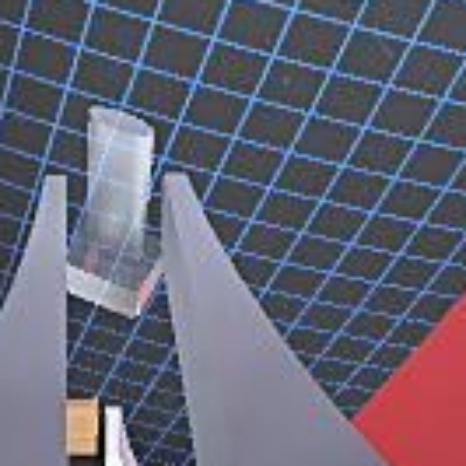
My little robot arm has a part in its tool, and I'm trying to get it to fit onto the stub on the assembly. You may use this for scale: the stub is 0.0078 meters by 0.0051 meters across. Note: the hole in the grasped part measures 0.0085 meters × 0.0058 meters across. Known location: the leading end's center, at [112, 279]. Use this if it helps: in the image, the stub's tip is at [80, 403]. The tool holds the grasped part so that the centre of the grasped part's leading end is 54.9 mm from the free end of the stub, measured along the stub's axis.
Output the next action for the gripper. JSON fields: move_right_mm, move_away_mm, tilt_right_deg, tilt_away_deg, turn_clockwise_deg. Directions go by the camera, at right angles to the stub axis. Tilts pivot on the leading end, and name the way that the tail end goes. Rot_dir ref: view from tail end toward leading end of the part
{"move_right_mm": -5.5, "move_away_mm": -3.9, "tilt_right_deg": 0, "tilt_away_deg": -3, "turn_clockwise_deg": -28}
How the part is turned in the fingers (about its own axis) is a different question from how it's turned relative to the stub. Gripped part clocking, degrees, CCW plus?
-28°
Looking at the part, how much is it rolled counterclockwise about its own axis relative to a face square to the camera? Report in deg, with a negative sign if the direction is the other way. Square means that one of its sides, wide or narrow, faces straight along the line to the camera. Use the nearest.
-24
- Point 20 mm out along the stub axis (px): [80, 370]
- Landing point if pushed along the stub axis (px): [105, 389]
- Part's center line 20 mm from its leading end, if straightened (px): [115, 223]
